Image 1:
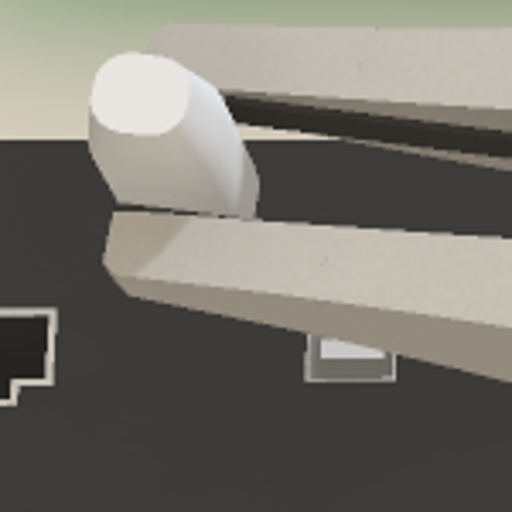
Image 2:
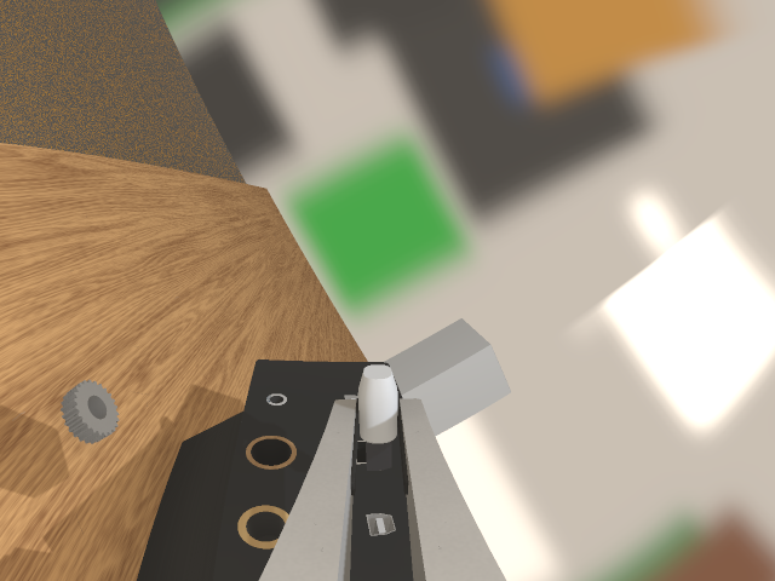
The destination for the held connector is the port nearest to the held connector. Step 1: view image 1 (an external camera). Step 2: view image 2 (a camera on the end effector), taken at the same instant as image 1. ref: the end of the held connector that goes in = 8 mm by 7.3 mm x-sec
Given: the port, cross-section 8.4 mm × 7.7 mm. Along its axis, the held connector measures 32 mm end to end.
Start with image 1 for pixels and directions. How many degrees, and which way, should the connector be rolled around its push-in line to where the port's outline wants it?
9° counterclockwise.

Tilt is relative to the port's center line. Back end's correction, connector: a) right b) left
a

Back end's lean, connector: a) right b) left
b

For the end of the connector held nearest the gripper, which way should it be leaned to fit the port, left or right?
right

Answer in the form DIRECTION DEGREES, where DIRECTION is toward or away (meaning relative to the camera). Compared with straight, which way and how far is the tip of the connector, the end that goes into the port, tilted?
away 5

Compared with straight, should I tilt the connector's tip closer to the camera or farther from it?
Closer to the camera.

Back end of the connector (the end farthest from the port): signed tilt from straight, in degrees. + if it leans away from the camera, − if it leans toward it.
-5°

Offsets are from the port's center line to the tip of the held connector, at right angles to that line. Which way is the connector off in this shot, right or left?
It's off to the left.
